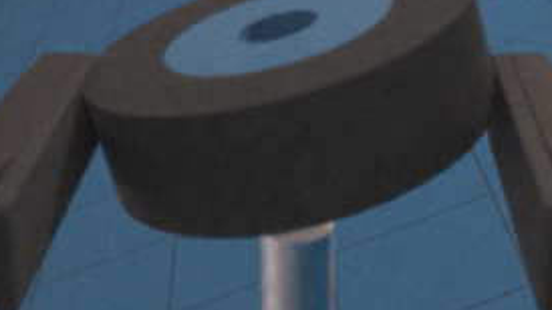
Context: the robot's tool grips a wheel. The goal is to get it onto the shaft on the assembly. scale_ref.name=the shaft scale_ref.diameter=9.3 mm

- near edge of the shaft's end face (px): (296, 242)

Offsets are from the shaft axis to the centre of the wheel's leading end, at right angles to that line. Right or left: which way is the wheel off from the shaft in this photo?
It's off to the right.

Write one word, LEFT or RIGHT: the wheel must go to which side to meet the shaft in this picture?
LEFT
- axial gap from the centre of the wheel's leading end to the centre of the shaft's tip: 14 mm
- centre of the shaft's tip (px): (296, 224)
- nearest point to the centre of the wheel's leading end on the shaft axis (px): (295, 123)

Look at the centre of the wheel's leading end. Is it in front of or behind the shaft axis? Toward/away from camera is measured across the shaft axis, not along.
in front

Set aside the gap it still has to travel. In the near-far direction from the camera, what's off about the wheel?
It's too near the camera.
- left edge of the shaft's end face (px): (260, 225)
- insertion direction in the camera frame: [0.00, 0.96, 0.27]
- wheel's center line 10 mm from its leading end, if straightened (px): (308, 60)
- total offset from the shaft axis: 5 mm
